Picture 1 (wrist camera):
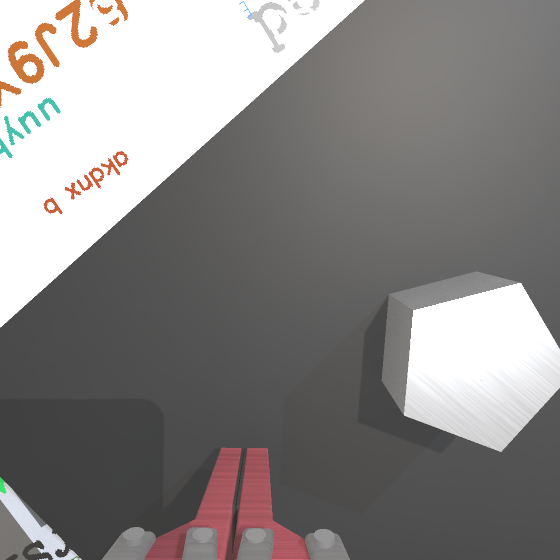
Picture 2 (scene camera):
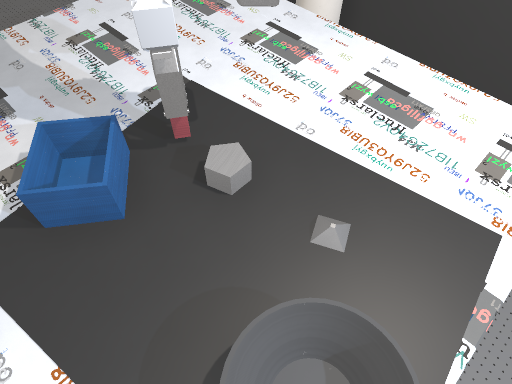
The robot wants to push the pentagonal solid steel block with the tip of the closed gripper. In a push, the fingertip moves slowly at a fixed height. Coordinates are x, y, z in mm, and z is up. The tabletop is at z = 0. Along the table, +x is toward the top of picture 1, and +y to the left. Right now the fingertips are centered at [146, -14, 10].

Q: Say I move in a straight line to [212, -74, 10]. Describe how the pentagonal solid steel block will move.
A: It slides, and turns clockwise by about 30° (seen from above).

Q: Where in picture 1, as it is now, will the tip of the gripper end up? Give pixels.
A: [441, 267]
